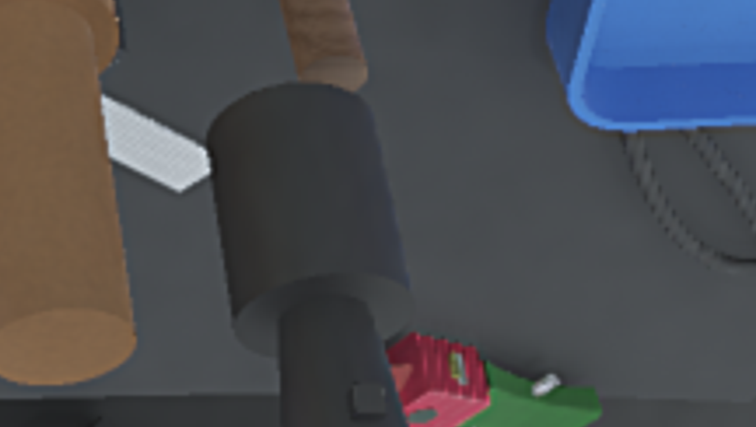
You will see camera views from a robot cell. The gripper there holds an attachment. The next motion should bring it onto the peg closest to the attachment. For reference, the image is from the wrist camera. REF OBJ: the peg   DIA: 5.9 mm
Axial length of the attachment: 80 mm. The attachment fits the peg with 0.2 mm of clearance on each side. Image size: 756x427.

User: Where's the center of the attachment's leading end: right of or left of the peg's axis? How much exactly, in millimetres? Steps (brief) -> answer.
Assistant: Leading end at (289, 131), peg at (333, 77)
Gap along the axis ≈ 4.9 mm
Pushed straight on, it lands at (279, 87)
Its miss has a component of 54.5 px left
Scale that way ≈ 11.76 px/mm
Offset = 54.5 / 11.76 = 4.6 mm
Answer: 4.6 mm left

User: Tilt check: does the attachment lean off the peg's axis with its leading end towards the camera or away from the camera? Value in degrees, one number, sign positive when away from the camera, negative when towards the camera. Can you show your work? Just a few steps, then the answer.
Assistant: Leading end at (289, 131)
20 mm back along its center line: (328, 338)
If it were straight, that would be at (334, 334)
The difference has a component of 3.3 px away from the camera
At about 6.1 px/mm, that's 3.3 / 6.1 = 0.5 mm
Its tail end leans asin(0.5 / 20) = 1° that way, so its leading end points towards the camera
Answer: -1

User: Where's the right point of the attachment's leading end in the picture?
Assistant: (373, 115)

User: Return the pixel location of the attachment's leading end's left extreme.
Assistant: (206, 148)

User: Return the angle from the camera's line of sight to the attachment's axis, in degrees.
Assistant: 55

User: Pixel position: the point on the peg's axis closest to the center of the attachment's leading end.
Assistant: (344, 121)

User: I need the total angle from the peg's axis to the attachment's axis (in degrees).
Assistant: 2
